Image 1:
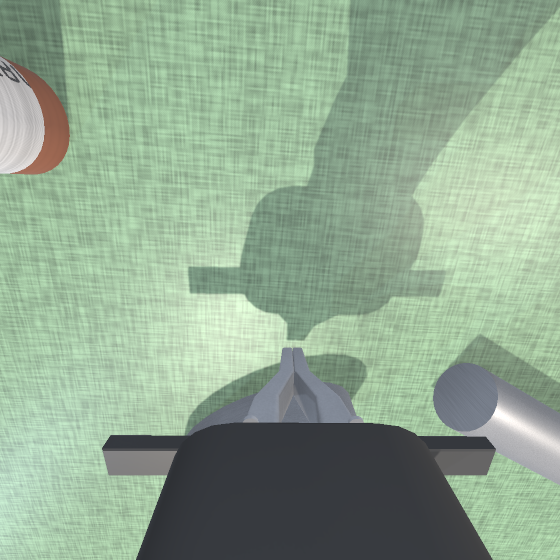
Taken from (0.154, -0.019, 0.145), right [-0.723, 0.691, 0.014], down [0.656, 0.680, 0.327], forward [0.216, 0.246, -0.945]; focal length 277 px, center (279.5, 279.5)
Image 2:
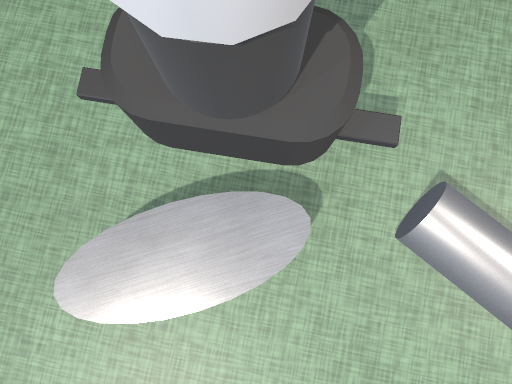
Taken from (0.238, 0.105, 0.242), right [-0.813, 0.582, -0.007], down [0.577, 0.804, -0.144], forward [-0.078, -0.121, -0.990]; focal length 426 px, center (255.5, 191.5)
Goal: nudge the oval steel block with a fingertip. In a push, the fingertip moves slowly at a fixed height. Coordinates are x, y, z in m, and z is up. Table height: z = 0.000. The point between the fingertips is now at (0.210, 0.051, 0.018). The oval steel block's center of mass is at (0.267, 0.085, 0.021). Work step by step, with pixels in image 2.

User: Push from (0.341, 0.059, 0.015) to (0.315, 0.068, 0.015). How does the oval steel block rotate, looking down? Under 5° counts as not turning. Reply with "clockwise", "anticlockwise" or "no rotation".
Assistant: Center of mass: (190, 256)
Path: (46, 299) to (99, 283)
Looking along the push, its line passes 0.001 m left of the center of mass.
That leaves almost no lever to turn it.
Answer: no rotation
